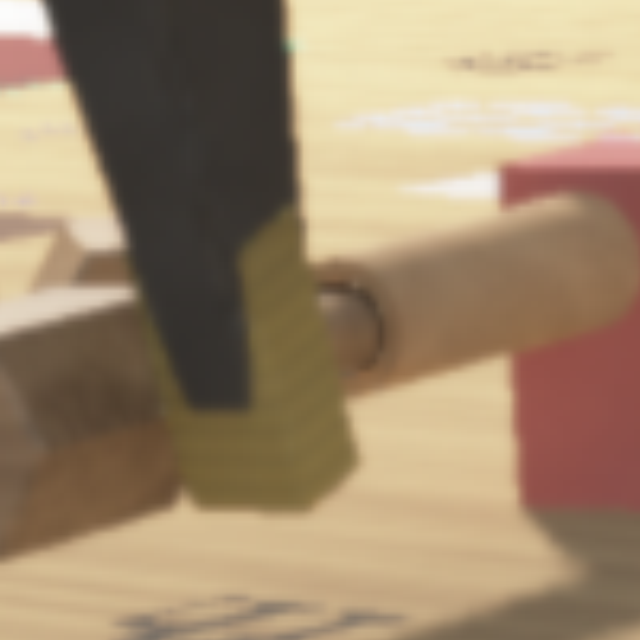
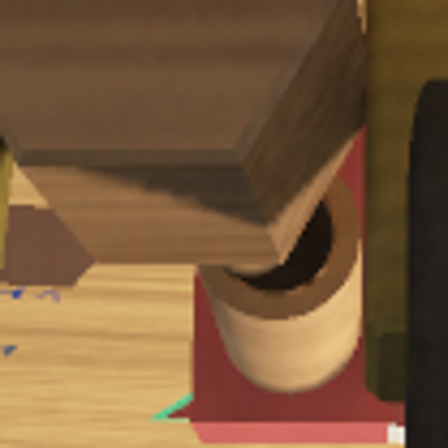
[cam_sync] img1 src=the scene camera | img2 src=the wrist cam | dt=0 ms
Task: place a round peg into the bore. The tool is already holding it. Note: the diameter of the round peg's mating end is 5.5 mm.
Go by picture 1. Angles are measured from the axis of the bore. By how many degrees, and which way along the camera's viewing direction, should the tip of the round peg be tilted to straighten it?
2.6° toward the camera

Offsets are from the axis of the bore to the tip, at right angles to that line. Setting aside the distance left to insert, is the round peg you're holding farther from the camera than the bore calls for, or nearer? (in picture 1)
Nearer

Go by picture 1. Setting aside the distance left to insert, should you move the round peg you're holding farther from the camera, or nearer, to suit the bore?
Farther
